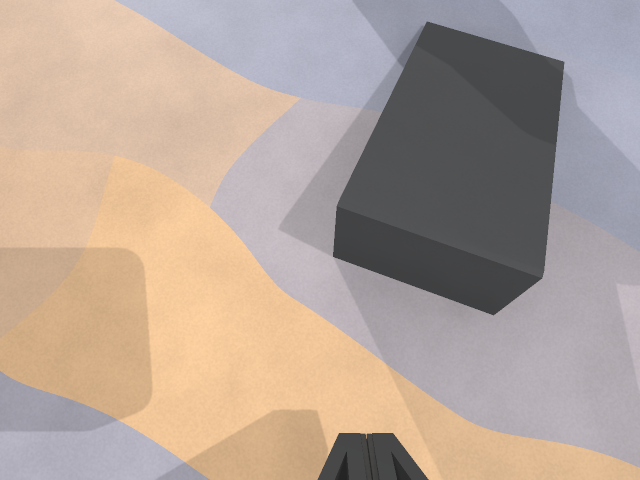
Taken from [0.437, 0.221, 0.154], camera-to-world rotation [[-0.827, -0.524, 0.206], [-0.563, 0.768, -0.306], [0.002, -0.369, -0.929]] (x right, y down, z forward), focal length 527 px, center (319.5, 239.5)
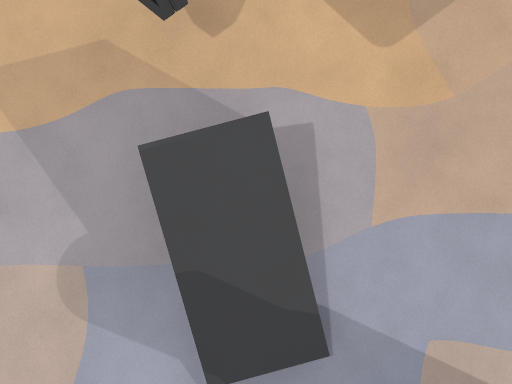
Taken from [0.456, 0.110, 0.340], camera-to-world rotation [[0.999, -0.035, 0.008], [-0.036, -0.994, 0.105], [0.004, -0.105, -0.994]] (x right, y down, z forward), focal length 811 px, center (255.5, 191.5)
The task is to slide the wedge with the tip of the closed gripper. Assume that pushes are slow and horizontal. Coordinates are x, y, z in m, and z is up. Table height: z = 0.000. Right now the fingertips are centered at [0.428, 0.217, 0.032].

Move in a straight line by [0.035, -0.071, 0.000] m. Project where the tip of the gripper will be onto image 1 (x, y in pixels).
[396, 140]

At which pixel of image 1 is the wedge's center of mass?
[453, 170]

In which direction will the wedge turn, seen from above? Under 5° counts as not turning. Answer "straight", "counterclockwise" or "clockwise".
clockwise
